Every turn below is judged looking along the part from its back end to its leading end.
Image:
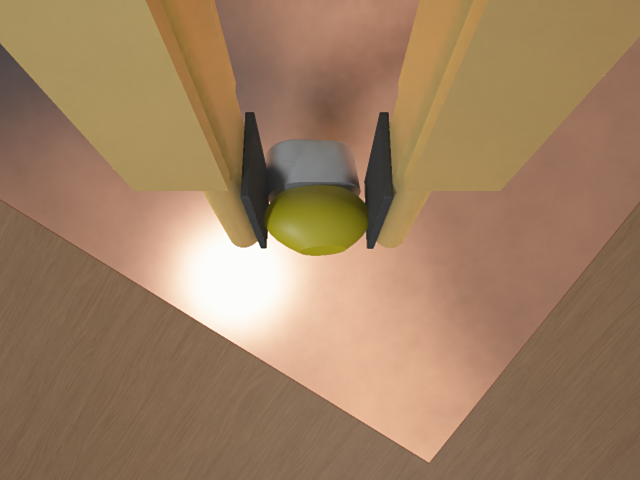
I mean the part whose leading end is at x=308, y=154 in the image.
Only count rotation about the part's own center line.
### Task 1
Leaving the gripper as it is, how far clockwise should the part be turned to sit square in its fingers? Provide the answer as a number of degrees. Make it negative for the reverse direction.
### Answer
-15
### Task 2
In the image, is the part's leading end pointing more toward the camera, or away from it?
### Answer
away
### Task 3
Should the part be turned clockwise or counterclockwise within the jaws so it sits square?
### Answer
counterclockwise
